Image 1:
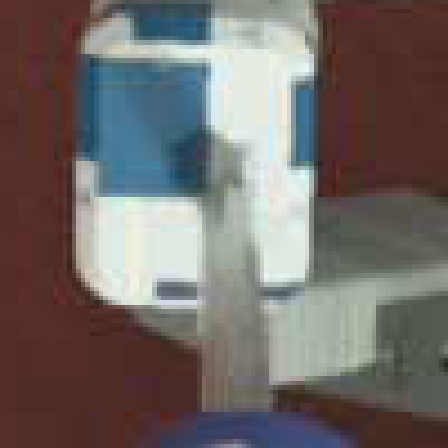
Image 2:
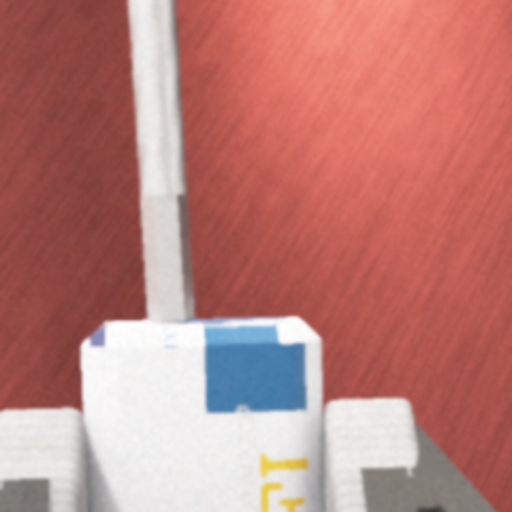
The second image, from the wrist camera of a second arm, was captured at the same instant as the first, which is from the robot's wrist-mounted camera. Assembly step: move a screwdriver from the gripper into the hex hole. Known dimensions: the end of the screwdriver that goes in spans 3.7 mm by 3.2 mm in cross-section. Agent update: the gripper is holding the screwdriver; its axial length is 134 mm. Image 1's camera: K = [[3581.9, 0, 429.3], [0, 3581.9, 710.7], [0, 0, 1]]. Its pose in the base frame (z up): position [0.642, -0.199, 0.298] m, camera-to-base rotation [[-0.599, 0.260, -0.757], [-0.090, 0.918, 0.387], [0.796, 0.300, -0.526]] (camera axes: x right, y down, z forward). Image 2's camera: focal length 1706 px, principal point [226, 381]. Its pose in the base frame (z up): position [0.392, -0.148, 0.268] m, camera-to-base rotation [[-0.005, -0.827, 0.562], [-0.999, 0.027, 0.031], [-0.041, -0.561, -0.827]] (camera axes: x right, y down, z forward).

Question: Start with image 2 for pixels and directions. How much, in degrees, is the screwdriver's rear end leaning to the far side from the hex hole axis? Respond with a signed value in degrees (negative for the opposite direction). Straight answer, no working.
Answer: -2
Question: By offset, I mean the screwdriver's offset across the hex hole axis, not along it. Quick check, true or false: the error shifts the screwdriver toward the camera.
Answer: True
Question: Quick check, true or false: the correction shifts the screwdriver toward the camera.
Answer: False
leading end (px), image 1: [226, 207]
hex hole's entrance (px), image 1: [205, 166]
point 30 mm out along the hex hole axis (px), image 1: [188, 302]
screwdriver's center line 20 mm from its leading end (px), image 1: [231, 308]
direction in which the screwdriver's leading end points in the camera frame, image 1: [-0.07, -0.42, 0.91]
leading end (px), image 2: [171, 321]
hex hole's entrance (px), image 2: [204, 323]
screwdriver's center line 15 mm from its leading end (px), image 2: [160, 130]
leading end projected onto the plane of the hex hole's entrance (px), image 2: [171, 324]
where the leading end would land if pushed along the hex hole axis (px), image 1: [226, 206]
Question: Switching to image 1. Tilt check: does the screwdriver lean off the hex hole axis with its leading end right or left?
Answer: left
